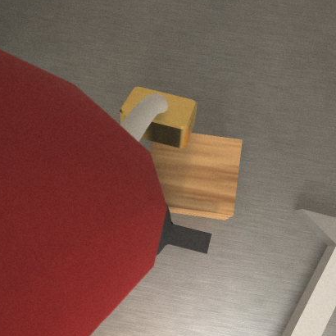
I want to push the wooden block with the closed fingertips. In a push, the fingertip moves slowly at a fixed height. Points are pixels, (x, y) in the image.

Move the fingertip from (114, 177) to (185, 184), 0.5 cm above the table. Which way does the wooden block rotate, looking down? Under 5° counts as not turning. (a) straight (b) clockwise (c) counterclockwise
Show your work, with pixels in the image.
In the image, it goes mostly right.
The center of mass is at (193, 179). Projected to the push's height, it's at (194, 184).
The push's line passes through the center of mass.
Pushing right, through the center of mass, slides it with almost no turn.
Answer: a
